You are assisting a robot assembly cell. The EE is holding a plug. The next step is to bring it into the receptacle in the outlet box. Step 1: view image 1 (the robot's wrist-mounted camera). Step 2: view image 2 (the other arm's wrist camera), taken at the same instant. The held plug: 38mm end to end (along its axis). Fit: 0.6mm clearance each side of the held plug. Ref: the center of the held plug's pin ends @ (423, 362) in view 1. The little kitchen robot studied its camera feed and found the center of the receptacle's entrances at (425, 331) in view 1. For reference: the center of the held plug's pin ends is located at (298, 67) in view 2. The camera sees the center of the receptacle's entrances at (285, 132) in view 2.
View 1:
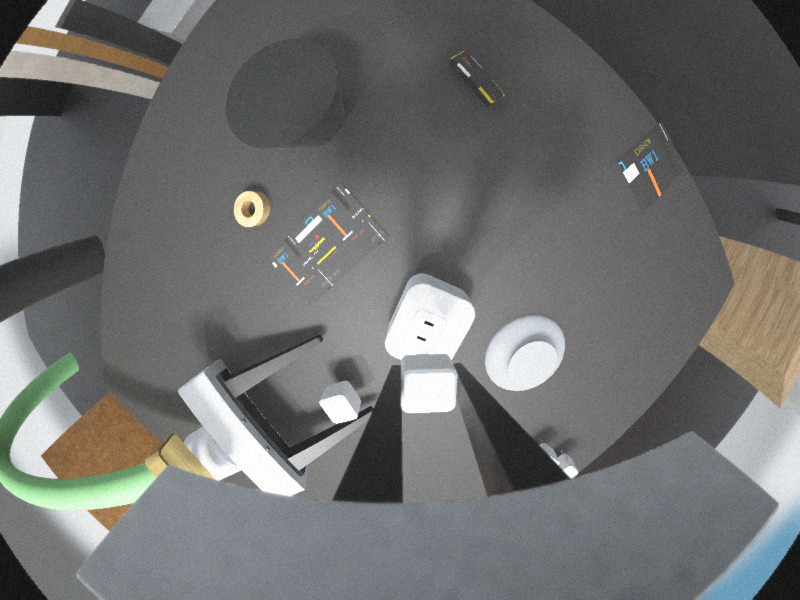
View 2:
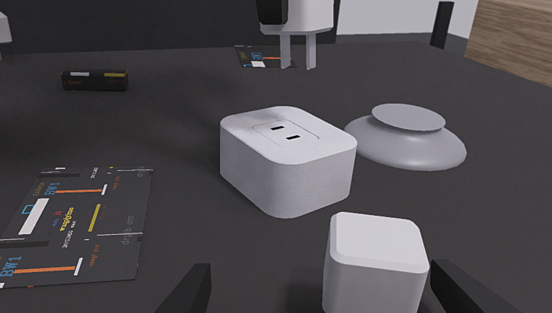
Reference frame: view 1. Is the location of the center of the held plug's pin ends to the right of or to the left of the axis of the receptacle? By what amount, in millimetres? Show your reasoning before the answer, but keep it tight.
Tip at (423, 362), receptacle at (425, 331)
Gap along the axis ≈ 33.5 mm
Pushed straight in, it lands at (422, 337)
Its miss has a component of 3.4 px left
Scale that way ≈ 1.41 px/mm
Offset = 3.4 / 1.41 = 2.4 mm
=> 2.4 mm left
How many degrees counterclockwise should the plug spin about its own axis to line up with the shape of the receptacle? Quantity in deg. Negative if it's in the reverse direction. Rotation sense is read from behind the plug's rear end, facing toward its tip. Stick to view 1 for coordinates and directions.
-24
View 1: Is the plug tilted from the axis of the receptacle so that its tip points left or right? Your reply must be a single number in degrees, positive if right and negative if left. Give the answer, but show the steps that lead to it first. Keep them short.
Tip at (423, 362)
30 mm back along its center line: (428, 385)
If it were straight, that would be at (424, 392)
The difference has a component of 3.7 px right
At about 1.95 px/mm, that's 3.7 / 1.95 = 1.9 mm
Its rear end leans asin(1.9 / 30) = 4° that way, so its tip points left
=> -4
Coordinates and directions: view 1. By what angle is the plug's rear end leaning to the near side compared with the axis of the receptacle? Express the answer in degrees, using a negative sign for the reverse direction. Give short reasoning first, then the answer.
Tip at (423, 362)
30 mm back along its center line: (428, 385)
If it were straight, that would be at (424, 392)
The difference has a component of 6.5 px to the near side
At about 1.53 px/mm, that's 6.5 / 1.53 = 4.2 mm
Its rear end leans asin(4.2 / 30) = 8° that way, so its tip points to the far side
=> 8
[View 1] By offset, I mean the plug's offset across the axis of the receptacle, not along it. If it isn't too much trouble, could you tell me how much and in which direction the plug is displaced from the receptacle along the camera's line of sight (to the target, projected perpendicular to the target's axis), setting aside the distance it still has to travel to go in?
4.9 mm away from the camera
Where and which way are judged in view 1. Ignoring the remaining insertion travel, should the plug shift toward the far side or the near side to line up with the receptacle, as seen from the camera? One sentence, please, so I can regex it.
It should shift toward the near side.
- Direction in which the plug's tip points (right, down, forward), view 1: [0.00, -0.19, 0.98]
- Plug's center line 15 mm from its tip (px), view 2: (297, 32)
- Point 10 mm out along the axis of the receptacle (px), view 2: (286, 113)
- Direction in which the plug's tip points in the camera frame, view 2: [0.03, 0.94, 0.35]
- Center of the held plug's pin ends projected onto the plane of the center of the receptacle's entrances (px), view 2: (292, 136)
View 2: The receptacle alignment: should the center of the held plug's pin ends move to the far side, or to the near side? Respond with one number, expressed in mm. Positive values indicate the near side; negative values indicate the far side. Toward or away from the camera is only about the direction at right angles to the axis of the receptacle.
-4.1
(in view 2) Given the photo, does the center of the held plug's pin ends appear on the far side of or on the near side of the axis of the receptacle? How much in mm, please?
4.1 mm to the near side
